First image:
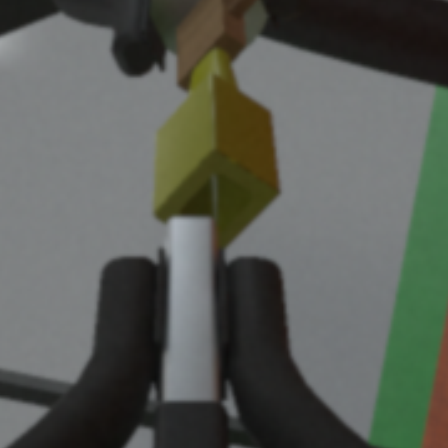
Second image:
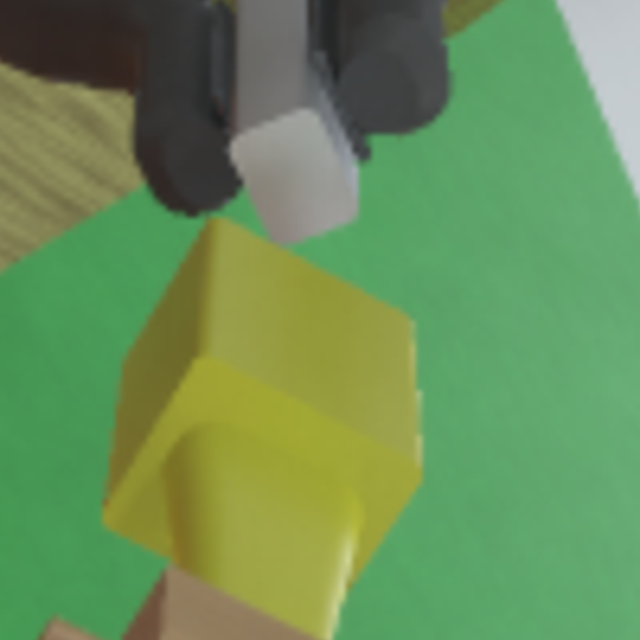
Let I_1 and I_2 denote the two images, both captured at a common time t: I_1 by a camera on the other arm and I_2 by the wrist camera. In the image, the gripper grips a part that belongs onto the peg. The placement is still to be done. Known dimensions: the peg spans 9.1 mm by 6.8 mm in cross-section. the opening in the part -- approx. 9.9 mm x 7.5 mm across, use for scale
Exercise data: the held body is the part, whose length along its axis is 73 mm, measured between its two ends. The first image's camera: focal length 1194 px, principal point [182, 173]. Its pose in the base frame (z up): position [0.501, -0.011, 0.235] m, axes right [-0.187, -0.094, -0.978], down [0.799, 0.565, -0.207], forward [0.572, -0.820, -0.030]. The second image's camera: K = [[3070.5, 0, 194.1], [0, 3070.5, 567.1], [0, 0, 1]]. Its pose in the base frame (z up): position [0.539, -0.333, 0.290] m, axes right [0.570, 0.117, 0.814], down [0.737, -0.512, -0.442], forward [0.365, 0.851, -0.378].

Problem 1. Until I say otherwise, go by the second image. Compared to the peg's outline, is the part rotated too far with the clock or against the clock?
against
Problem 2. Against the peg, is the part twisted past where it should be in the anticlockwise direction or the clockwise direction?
anticlockwise
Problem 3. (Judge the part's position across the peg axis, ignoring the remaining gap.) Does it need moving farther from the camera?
No.
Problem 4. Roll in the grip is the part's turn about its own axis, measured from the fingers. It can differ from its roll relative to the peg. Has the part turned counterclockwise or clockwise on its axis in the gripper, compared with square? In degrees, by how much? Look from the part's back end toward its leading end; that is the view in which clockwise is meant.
Clockwise, 30 degrees
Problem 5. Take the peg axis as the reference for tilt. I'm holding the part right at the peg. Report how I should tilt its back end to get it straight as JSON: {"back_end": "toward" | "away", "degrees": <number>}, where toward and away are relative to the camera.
{"back_end": "away", "degrees": 3}
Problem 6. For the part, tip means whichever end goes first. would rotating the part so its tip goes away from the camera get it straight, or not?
no
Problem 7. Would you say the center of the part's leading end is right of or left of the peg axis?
Left
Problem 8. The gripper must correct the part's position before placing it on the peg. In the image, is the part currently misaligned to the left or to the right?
To the left
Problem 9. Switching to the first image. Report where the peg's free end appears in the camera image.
[191, 245]
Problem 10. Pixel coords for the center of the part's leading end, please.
[216, 204]
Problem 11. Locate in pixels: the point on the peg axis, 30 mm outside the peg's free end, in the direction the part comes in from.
[192, 134]
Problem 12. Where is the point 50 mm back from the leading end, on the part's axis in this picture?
[210, 41]
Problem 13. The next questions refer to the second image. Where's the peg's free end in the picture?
[294, 178]
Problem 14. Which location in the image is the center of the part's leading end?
[266, 344]
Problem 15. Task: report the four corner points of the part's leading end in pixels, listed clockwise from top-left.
[212, 209], [418, 318], [319, 473], [116, 369]
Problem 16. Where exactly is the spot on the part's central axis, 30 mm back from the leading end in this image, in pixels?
[259, 560]
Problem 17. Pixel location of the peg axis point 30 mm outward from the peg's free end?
[297, 382]
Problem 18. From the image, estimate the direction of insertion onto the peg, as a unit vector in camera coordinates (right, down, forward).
[0.02, -0.52, 0.85]
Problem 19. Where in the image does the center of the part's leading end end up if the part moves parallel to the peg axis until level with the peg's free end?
[266, 242]
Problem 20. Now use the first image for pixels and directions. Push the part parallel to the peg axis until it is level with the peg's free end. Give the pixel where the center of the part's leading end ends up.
[218, 267]
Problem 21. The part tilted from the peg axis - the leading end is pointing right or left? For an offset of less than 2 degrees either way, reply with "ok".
ok
